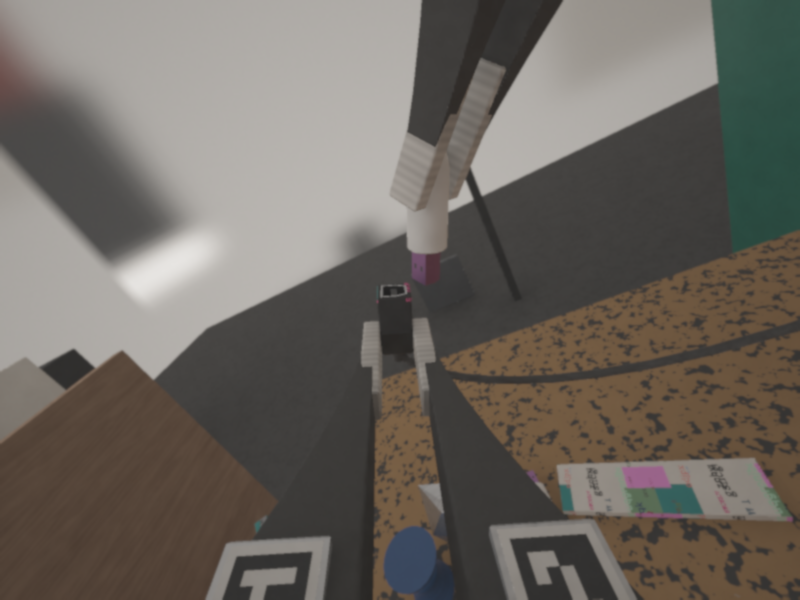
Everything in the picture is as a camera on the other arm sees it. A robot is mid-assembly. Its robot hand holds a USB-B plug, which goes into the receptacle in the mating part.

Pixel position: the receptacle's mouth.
(393, 290)
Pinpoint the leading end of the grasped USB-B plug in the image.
(426, 279)
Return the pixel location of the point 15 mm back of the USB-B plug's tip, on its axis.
(427, 239)
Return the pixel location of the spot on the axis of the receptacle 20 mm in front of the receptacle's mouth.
(390, 236)
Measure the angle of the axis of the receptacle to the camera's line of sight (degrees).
66
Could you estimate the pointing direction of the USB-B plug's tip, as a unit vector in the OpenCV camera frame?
[0.04, 0.89, 0.45]
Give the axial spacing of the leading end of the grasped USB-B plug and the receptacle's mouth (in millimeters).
2.5
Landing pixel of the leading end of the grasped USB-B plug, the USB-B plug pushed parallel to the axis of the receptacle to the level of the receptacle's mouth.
(426, 286)
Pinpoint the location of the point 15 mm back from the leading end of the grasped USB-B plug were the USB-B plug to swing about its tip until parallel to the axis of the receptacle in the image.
(425, 239)
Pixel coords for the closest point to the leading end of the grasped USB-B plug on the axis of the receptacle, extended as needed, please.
(393, 284)
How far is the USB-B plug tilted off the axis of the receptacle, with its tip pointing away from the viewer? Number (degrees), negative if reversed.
2
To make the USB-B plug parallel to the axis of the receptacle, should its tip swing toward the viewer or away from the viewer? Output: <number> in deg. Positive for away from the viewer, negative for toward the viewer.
-2
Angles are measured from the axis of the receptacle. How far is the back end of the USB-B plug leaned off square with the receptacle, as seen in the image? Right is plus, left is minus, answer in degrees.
2°
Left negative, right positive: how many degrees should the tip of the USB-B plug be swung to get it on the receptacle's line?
2°
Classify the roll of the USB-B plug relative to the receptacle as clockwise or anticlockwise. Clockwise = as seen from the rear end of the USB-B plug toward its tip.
anticlockwise
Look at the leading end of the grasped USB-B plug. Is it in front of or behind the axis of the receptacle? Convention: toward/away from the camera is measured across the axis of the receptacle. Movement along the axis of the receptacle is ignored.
behind
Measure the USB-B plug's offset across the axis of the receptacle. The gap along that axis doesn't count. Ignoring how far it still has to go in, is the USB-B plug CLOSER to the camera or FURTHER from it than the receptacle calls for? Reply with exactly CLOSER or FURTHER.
FURTHER
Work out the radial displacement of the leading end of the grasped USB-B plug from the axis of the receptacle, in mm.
12.3
